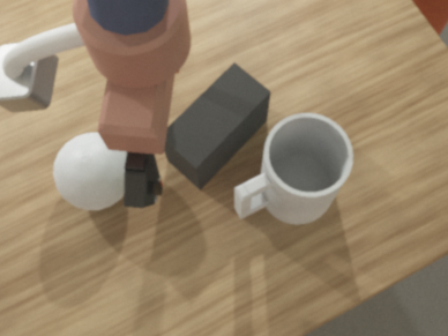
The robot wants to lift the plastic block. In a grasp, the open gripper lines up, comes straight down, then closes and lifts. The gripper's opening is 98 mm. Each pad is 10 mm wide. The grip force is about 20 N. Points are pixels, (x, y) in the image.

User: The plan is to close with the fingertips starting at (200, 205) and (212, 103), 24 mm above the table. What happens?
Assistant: A finger hits the plastic block on the way in.
